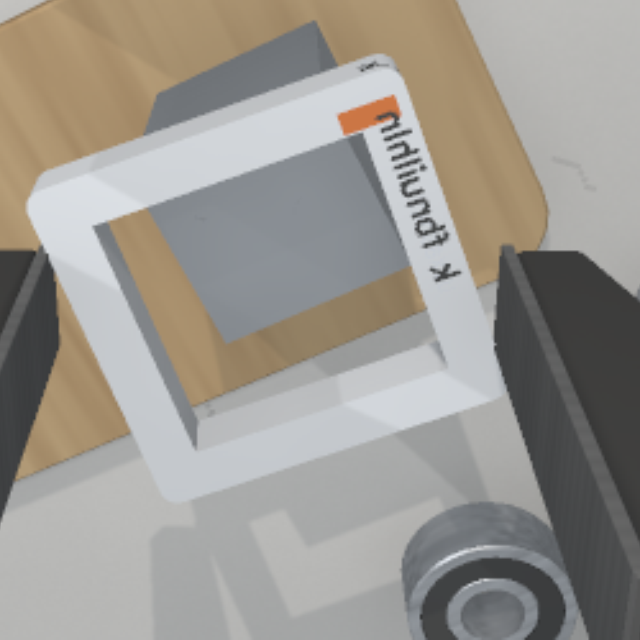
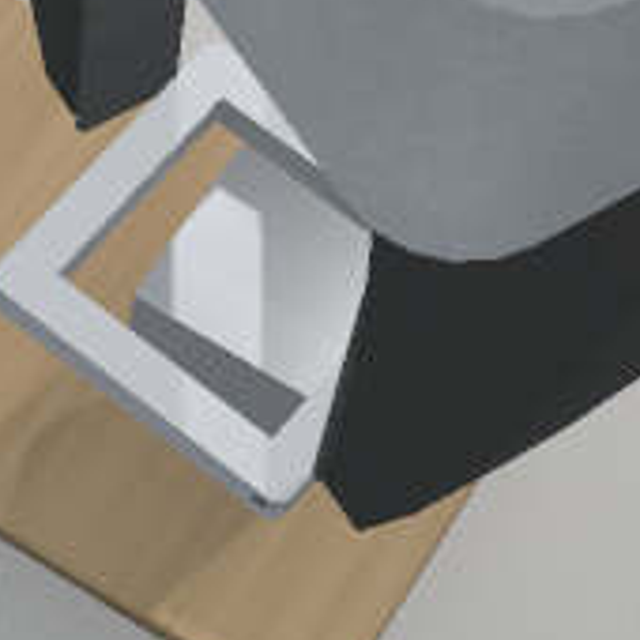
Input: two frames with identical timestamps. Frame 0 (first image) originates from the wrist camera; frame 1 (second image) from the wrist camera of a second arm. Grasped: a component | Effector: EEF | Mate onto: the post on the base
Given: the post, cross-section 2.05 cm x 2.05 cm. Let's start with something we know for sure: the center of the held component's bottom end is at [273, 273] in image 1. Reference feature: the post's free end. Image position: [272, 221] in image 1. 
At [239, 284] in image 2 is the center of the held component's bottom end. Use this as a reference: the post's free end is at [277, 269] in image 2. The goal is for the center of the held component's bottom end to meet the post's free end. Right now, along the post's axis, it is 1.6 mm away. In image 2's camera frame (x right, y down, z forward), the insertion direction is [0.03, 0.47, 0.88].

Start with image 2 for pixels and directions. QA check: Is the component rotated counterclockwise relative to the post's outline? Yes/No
No

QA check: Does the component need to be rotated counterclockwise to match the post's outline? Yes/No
Yes

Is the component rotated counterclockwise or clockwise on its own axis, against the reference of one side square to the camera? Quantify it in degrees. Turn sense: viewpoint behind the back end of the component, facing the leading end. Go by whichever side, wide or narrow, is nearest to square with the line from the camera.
22 deg clockwise

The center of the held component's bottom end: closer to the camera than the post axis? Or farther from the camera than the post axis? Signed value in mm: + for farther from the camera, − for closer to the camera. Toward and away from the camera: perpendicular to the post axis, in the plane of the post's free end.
-3

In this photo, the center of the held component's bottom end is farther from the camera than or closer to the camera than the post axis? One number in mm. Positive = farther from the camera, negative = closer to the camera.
-3

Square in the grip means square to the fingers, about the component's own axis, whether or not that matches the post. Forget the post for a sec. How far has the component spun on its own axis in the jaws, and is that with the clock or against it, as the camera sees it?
20 degrees against the clock

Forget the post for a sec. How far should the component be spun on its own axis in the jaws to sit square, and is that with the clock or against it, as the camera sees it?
20 degrees with the clock

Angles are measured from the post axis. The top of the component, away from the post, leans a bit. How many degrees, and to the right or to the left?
3° to the right

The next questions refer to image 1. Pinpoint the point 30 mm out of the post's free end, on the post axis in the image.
[266, 420]

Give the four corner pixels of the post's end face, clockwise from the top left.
[128, 177], [321, 89], [411, 265], [226, 344]

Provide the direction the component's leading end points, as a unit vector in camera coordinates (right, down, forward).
[-0.03, -0.28, 0.96]

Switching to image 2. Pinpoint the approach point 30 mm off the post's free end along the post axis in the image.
[312, 114]

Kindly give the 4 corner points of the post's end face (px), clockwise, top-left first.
[241, 143], [420, 243], [315, 401], [133, 294]

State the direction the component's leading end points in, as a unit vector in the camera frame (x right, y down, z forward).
[-0.01, 0.45, 0.89]

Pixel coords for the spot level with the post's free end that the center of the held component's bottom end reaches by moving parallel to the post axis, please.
[237, 291]

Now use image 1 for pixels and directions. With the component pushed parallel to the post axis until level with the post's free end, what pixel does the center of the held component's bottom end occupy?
[274, 265]
